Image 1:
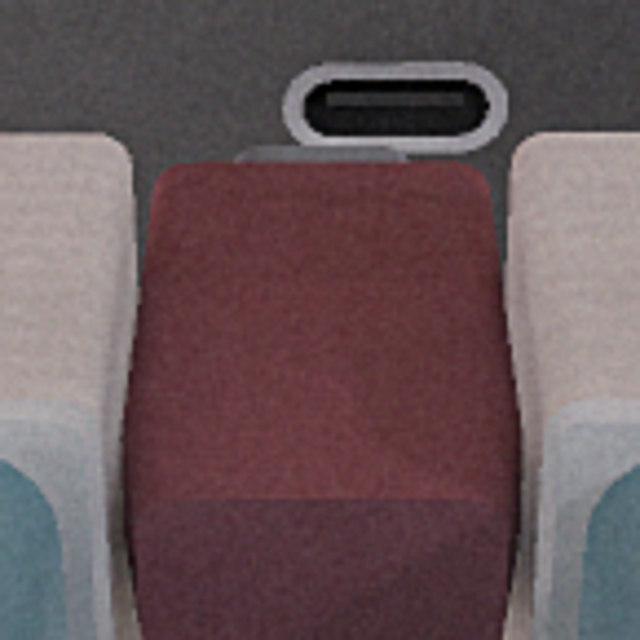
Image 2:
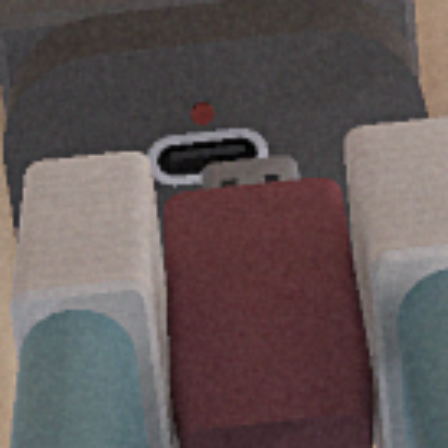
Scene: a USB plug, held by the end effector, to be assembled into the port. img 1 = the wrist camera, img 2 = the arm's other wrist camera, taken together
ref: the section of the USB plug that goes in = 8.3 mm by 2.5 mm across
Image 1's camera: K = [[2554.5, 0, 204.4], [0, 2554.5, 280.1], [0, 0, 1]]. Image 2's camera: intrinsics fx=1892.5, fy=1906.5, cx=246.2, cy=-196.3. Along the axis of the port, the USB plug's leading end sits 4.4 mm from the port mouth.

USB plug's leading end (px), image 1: x=320, y=168
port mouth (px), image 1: x=395, y=107
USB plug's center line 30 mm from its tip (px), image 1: x=321, y=518
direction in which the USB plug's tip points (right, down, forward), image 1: [0.04, -0.46, 0.89]
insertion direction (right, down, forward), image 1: [0.04, -0.55, 0.83]
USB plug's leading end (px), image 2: x=249, y=169
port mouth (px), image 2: x=207, y=156
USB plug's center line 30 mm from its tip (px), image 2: x=275, y=418
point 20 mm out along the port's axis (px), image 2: x=215, y=283
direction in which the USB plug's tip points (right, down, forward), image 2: [-0.06, -0.42, 0.91]
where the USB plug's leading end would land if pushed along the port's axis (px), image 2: x=246, y=144
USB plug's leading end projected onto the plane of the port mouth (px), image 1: x=320, y=121
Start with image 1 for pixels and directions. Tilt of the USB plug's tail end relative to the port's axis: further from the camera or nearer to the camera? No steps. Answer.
nearer
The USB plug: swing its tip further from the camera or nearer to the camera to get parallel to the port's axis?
nearer
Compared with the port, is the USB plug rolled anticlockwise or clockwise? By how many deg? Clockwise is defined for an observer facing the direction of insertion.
0°
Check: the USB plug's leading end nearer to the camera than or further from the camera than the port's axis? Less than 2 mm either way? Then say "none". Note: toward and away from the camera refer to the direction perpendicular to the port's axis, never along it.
none
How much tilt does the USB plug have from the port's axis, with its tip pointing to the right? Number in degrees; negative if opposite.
0
